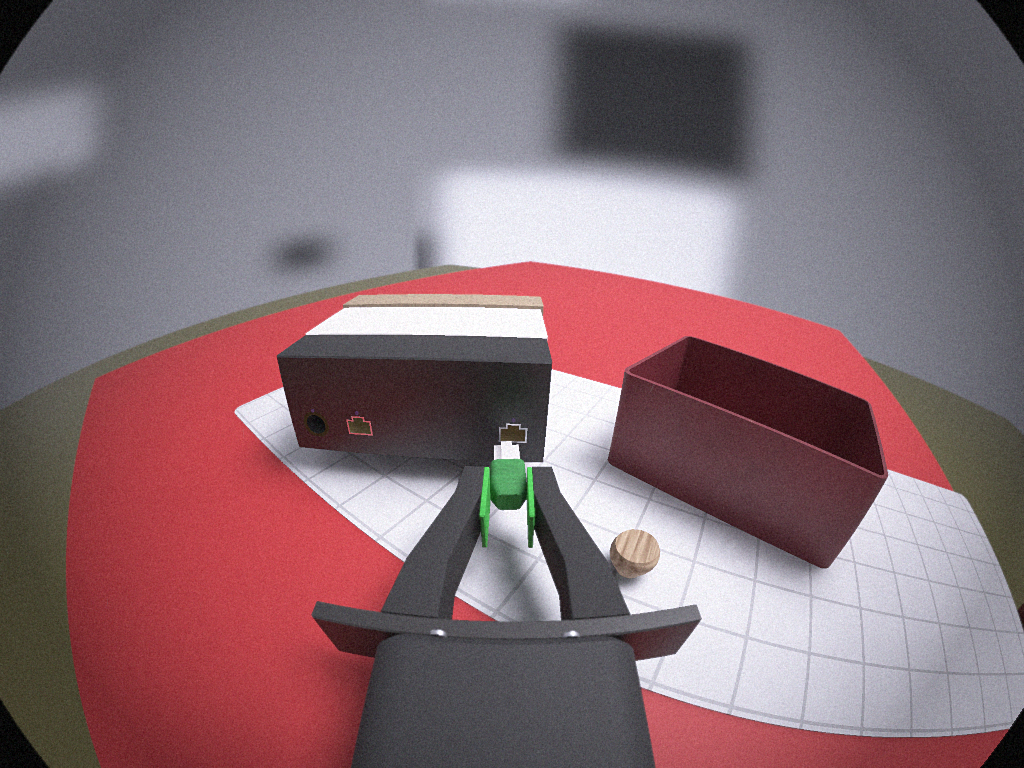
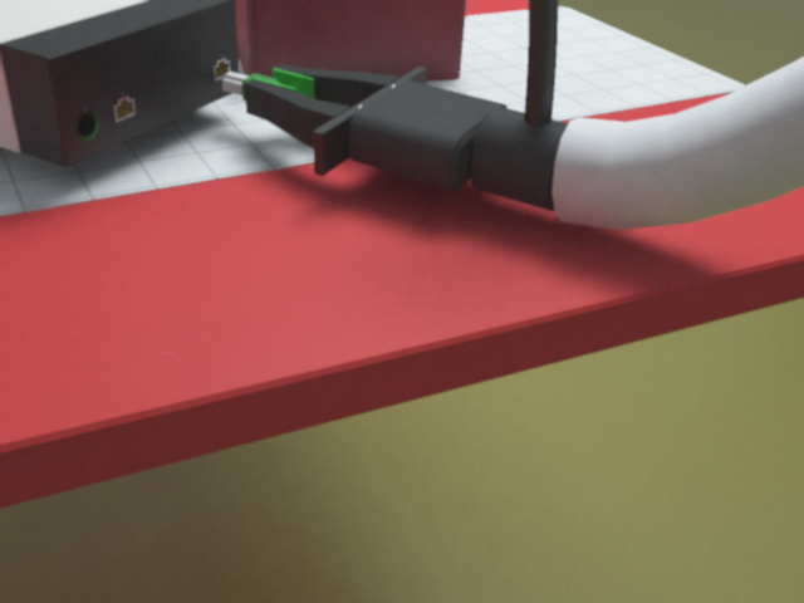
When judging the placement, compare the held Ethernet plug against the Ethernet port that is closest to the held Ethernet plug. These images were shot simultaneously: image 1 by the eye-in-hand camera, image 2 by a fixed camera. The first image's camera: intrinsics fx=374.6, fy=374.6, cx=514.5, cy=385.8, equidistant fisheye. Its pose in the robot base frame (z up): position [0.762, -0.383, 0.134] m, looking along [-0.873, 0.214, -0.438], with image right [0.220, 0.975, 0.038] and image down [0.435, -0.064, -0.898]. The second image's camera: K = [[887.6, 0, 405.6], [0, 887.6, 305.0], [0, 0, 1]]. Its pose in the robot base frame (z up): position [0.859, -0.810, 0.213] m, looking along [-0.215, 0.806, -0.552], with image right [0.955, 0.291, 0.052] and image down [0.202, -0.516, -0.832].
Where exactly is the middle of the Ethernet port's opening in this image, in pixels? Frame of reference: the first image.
(512, 435)
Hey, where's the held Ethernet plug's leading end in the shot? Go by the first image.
(506, 450)
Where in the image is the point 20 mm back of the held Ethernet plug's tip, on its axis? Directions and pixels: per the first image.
(507, 477)
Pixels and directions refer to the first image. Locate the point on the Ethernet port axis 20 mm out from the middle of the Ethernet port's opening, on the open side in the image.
(512, 459)
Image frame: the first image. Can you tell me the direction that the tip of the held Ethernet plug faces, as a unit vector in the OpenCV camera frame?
[-0.05, -0.45, 0.89]
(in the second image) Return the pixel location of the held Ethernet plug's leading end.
(228, 81)
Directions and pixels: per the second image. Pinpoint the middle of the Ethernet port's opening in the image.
(222, 70)
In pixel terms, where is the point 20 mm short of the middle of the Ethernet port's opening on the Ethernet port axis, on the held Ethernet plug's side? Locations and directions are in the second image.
(249, 77)
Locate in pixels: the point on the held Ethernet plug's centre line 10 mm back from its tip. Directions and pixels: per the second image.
(242, 85)
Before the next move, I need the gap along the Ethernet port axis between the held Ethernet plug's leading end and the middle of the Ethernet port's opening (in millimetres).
6
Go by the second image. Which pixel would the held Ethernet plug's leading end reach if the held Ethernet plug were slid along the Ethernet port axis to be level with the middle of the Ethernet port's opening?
(219, 79)
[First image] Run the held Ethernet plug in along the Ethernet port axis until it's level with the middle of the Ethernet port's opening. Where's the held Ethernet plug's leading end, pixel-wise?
(506, 442)
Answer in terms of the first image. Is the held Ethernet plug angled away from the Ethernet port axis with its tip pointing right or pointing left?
left
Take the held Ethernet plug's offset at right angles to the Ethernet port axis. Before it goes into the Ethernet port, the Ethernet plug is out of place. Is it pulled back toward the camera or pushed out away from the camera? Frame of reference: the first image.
Pushed out
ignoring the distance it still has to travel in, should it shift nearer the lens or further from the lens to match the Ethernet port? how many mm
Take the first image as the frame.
nearer the lens, 5 mm
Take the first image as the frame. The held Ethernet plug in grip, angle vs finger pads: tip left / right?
left
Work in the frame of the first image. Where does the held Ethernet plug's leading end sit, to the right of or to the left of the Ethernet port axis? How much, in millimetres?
3 mm left
